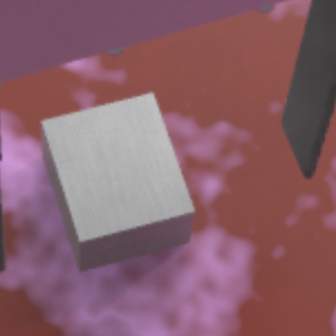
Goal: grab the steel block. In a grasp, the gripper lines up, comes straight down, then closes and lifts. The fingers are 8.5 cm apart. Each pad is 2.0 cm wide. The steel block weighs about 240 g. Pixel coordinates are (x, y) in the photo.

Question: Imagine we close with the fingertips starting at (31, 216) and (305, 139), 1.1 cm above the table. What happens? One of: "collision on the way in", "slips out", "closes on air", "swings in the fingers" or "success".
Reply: success
